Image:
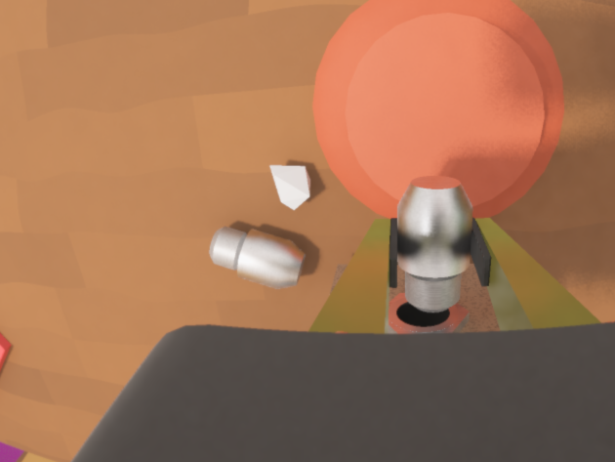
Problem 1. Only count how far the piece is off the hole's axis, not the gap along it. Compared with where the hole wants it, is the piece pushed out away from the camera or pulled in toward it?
Pulled in
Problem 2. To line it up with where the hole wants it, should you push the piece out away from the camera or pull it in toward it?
Push out
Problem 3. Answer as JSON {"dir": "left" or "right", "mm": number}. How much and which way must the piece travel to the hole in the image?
{"dir": "left", "mm": 3}
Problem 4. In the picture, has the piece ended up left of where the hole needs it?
No
